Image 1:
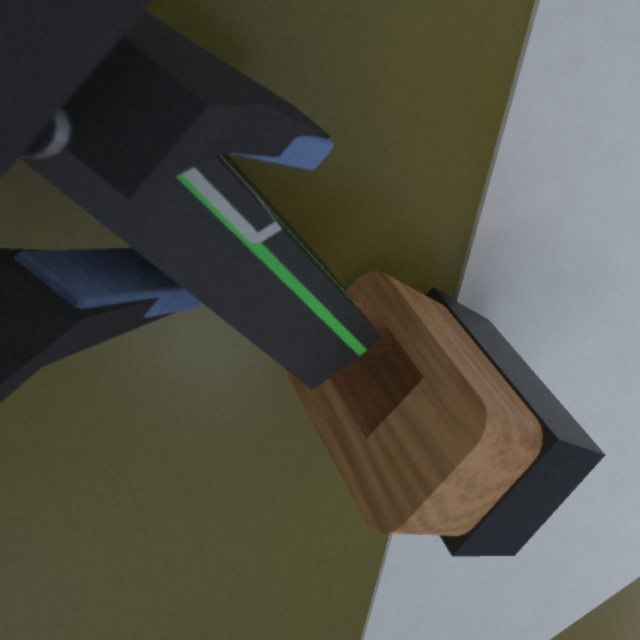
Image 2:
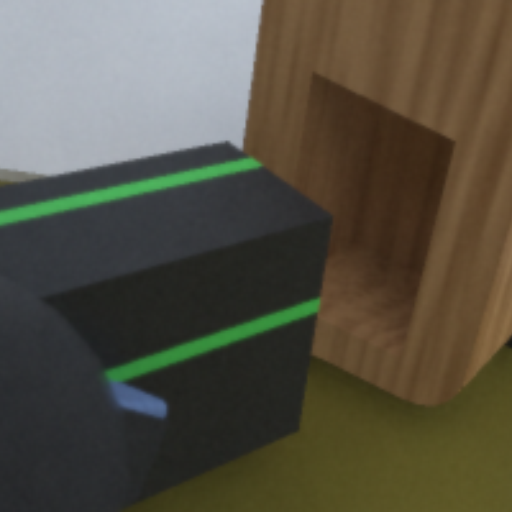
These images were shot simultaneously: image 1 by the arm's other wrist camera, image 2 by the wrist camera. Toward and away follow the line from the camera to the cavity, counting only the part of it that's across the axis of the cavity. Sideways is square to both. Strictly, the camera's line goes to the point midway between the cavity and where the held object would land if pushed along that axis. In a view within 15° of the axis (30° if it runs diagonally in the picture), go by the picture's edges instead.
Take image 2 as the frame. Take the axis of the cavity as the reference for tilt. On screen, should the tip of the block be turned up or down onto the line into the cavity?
up

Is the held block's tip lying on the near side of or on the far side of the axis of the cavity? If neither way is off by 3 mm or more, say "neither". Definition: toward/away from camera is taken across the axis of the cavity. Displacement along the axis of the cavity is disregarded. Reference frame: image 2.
far side

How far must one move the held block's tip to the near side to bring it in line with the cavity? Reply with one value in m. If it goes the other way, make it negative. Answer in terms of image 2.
0.006

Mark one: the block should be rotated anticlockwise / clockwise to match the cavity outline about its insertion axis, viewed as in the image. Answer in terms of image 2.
clockwise

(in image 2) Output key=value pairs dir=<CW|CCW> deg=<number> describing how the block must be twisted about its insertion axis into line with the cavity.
dir=CW deg=2

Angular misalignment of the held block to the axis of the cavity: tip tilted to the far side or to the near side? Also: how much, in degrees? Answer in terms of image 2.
near side, 10°

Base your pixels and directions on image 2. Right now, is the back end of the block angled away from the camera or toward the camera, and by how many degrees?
Away from the camera, 10 degrees

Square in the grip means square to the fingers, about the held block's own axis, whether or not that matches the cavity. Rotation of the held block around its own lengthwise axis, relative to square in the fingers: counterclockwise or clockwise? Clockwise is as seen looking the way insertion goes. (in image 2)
counterclockwise
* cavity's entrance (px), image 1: (365, 362)
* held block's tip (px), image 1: (319, 322)
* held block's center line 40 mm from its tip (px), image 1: (195, 202)
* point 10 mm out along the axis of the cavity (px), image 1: (333, 351)
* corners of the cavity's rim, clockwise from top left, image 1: (365, 294), (424, 377), (366, 439), (312, 349)
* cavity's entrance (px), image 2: (359, 223)
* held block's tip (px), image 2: (265, 292)
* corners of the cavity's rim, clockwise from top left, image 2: (312, 71), (455, 141), (401, 357), (275, 295)
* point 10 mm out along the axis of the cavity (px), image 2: (315, 254)
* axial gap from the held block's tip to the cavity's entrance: 0.014 m
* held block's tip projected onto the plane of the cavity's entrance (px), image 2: (331, 245)
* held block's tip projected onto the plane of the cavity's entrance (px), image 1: (366, 340)
